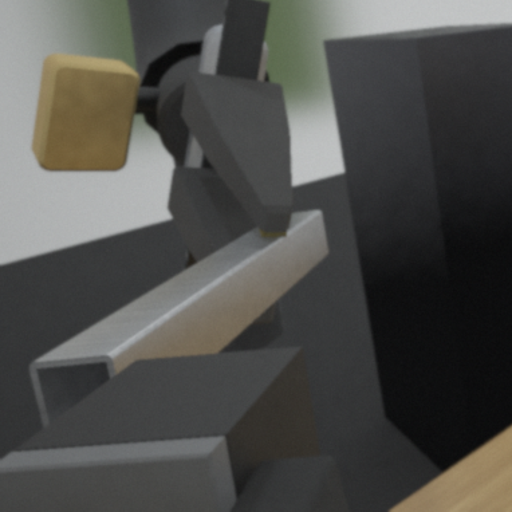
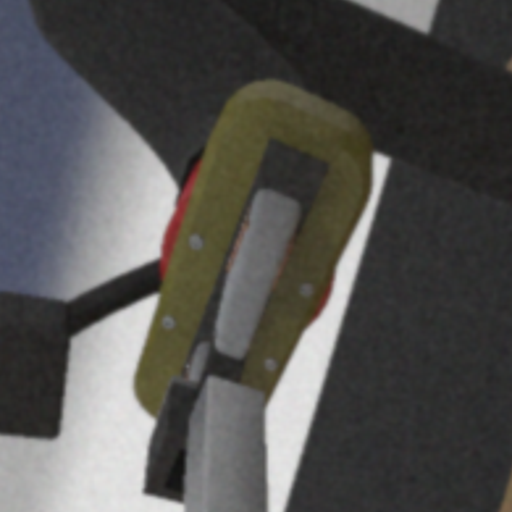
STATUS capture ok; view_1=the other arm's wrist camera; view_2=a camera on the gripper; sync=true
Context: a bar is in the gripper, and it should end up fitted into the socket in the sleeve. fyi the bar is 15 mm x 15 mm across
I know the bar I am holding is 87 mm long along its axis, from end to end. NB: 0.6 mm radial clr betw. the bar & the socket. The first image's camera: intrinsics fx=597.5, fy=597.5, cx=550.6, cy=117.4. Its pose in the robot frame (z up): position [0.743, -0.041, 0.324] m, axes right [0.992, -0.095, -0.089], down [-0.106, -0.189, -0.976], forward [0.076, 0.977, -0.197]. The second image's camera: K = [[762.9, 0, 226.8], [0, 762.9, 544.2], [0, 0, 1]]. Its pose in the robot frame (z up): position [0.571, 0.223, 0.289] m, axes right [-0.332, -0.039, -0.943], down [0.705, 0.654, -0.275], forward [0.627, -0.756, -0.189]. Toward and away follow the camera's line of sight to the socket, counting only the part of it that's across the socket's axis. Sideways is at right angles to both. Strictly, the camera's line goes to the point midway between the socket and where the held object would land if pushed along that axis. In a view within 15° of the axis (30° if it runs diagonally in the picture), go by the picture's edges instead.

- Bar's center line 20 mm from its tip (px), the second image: (225, 462)
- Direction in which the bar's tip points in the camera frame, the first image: [-0.03, 0.13, -0.99]
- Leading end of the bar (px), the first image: (79, 399)
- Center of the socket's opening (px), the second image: (198, 475)

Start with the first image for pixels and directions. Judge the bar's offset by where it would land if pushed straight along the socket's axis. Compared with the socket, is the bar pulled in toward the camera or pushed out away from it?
Pushed out

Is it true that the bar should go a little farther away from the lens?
No
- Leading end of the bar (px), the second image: (226, 407)
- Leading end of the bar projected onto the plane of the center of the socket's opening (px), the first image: (38, 429)
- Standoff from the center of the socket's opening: 8.0 mm
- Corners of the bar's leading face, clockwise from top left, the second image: (208, 374), (266, 393), (243, 437), (188, 420)
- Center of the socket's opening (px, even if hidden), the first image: (234, 430)
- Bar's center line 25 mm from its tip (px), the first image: (173, 329)
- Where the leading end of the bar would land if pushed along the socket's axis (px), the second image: (227, 387)
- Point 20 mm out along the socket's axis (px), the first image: (292, 362)

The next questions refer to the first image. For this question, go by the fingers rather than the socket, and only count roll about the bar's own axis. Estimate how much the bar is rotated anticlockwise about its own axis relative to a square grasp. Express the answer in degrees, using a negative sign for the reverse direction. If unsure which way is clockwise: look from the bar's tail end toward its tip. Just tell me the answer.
-20
